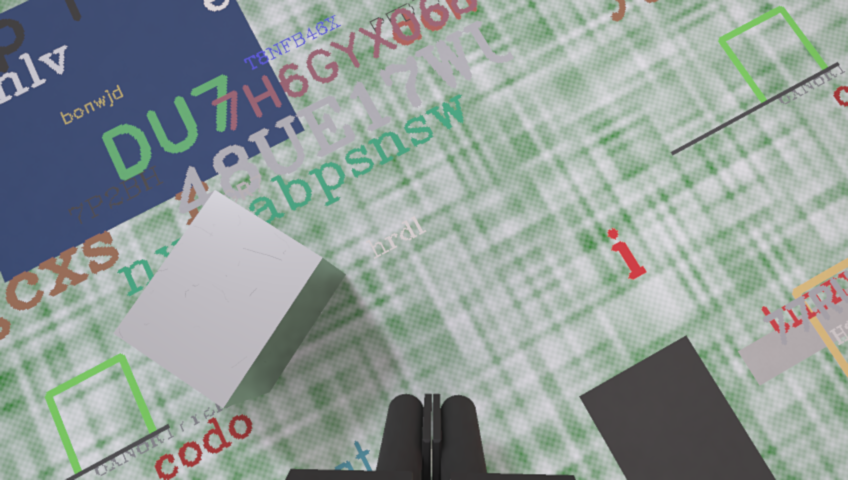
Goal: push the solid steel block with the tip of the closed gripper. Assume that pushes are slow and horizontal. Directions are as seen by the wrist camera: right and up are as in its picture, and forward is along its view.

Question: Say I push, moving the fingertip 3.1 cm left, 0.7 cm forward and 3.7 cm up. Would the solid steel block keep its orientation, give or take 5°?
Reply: No.
